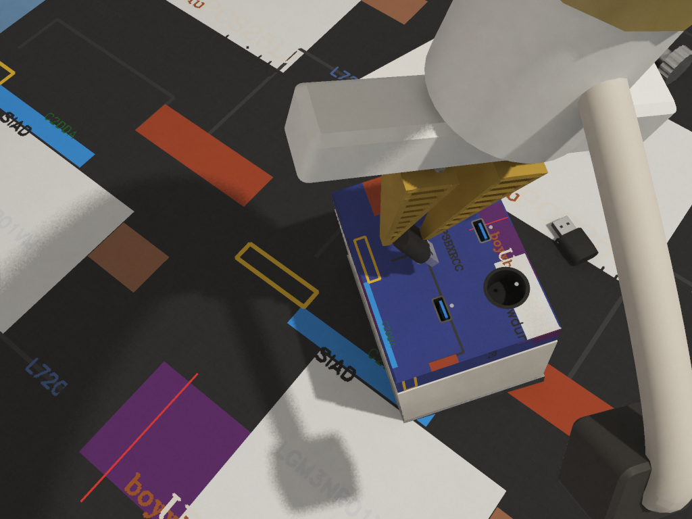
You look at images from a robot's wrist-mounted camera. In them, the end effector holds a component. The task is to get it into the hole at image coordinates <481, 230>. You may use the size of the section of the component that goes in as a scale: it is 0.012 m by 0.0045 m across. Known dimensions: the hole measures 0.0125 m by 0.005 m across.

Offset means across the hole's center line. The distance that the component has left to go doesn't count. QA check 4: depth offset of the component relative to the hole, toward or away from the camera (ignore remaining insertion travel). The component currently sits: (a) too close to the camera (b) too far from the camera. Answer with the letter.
a
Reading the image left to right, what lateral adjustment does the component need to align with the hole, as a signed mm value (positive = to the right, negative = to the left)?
+24.4 mm
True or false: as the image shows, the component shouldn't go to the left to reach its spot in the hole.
True
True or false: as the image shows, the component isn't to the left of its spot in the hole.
False
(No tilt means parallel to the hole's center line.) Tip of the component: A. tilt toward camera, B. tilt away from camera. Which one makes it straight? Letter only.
A
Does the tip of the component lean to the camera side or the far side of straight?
It leans to the far side, by 3.2°.
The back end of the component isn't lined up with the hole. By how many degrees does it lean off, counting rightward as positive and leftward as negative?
-27.2°
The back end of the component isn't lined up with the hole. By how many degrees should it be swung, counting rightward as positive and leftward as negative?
+27.2°
